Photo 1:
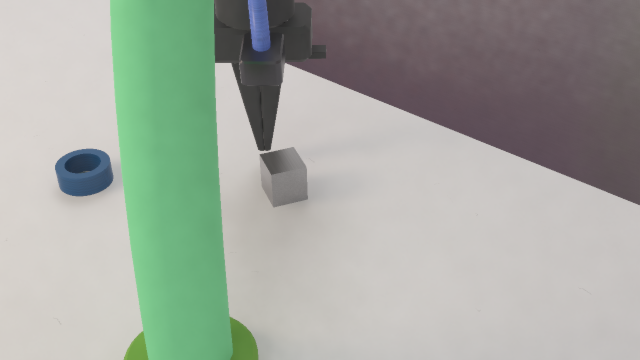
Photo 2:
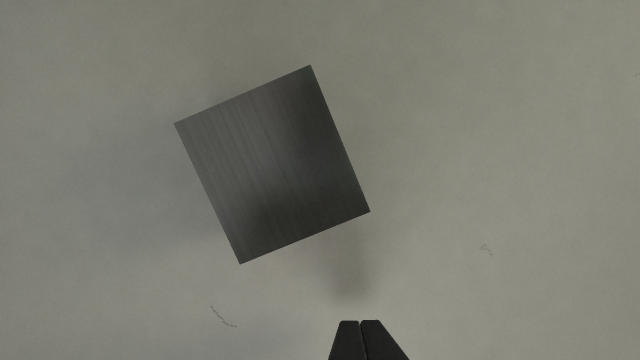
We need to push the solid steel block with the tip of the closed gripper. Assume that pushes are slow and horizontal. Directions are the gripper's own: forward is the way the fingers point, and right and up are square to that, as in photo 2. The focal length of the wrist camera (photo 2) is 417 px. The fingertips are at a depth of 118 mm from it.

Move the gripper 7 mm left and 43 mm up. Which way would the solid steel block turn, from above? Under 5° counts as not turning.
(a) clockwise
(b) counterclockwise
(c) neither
b
